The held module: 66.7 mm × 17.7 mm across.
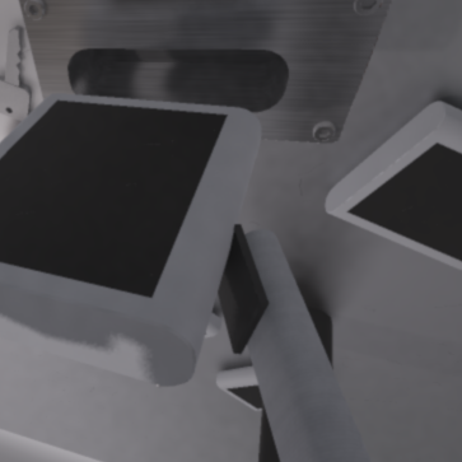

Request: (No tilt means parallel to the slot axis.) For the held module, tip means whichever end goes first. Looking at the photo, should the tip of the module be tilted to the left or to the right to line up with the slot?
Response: To the left.
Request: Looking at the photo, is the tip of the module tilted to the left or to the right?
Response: To the right.
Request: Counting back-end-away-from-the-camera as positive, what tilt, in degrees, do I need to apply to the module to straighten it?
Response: 9 degrees
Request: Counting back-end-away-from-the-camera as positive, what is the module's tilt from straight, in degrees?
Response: -9 degrees
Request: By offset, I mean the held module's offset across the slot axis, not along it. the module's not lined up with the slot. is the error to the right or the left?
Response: to the left
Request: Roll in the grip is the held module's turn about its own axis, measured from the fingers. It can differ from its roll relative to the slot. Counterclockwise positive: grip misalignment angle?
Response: +9°
